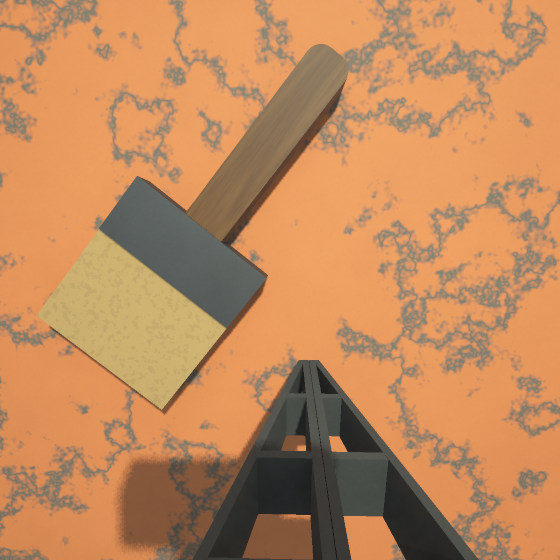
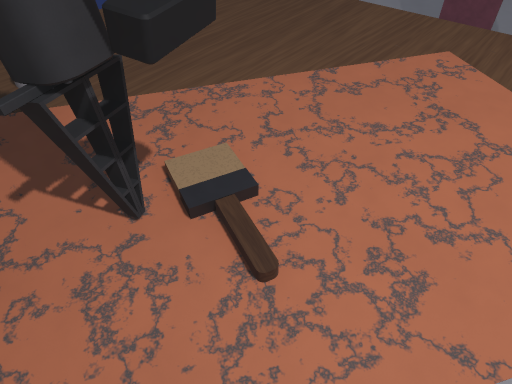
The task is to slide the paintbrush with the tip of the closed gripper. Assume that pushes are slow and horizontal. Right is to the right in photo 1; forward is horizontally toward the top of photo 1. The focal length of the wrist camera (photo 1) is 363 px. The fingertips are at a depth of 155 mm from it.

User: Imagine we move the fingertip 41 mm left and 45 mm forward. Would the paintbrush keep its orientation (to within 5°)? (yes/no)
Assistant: yes
